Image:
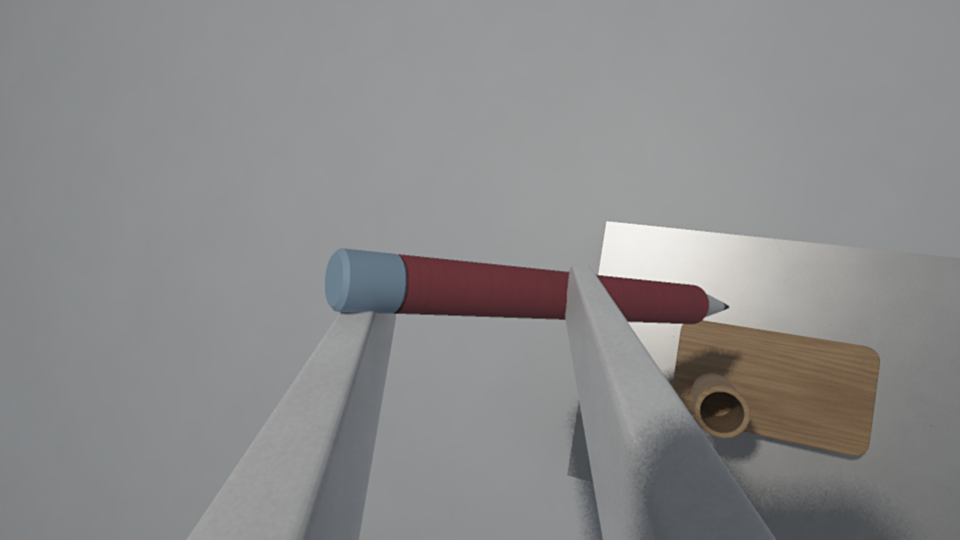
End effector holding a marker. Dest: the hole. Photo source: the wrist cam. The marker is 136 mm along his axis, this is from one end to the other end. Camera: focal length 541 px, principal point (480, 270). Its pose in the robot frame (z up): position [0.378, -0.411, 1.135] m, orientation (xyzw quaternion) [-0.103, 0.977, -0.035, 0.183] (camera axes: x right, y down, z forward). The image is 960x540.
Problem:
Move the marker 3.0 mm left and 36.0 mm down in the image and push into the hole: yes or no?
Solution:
No. Tilt the marker's tail end 35 degrees right, pivoting on its leading end. Then make that move, and push it straight in.
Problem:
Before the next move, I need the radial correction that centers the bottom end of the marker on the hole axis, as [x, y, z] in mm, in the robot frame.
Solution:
[-5.3, 35.7, 0.0]
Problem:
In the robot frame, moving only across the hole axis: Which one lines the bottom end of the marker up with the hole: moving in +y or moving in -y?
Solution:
+y
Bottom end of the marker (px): (727, 307)
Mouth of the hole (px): (721, 412)
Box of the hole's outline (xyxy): [699, 391, 744, 433]
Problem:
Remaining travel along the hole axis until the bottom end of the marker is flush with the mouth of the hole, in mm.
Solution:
Hard to tell from nearly end-on: roughly 0 to 14 mm. A look from the side would help.
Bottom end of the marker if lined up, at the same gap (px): (723, 415)
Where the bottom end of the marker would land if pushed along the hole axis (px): (725, 308)
